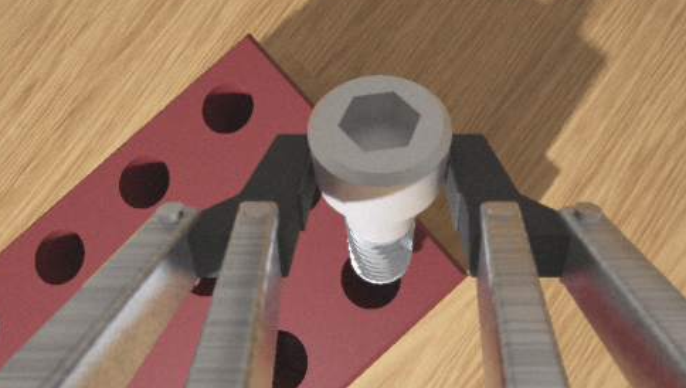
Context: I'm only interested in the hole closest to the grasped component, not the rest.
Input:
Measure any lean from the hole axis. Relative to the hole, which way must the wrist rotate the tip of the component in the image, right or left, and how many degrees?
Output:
Right, 8 degrees

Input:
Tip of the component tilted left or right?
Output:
Left

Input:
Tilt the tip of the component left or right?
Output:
Right

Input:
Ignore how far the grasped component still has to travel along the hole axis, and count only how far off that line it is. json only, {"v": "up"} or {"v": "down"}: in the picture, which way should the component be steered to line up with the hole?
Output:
{"v": "down"}

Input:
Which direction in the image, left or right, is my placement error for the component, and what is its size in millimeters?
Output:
Right, 3.9 mm

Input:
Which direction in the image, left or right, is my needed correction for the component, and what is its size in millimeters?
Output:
Left, 3.9 mm

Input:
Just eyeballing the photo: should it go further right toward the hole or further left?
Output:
It should go further left.

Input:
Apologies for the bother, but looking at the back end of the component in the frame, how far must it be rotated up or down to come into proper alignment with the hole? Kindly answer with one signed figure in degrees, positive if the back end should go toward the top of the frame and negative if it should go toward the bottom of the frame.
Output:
-24°
